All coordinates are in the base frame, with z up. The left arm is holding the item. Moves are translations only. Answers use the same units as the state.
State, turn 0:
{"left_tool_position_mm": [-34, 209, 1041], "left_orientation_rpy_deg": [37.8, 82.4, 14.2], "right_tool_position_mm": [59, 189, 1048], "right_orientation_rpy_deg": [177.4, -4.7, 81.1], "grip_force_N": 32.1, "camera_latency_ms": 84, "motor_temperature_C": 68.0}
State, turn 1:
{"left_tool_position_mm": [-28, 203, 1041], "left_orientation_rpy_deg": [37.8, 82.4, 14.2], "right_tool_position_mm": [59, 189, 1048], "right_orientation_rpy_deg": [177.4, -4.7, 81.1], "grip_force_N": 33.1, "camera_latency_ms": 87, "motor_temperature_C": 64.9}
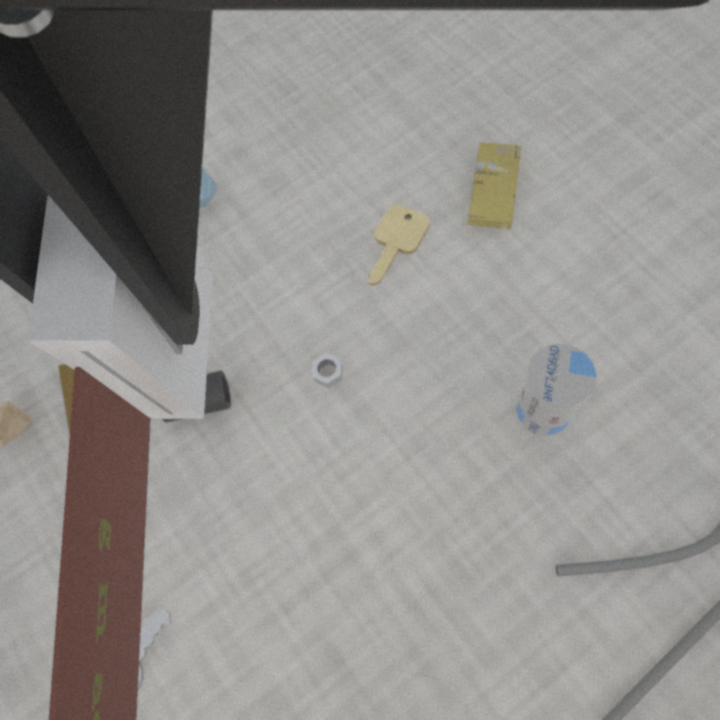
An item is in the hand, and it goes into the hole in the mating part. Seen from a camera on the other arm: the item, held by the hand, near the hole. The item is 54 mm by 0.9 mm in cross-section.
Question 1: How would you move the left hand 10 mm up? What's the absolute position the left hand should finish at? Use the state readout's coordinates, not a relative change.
[-28, 203, 1051]
